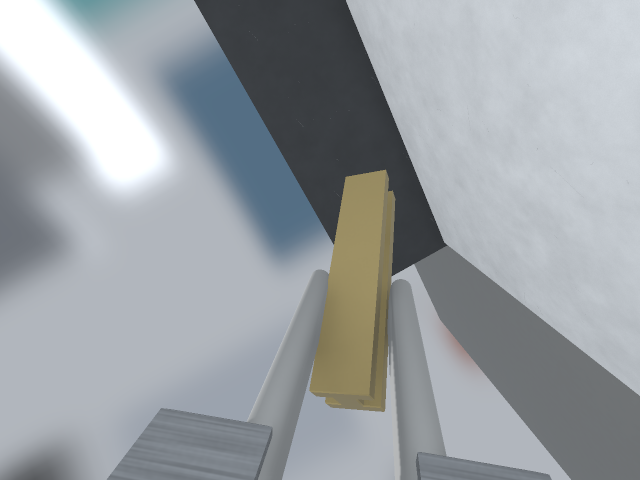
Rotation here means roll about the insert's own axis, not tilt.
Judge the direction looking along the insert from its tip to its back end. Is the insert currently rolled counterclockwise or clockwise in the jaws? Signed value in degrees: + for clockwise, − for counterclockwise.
20
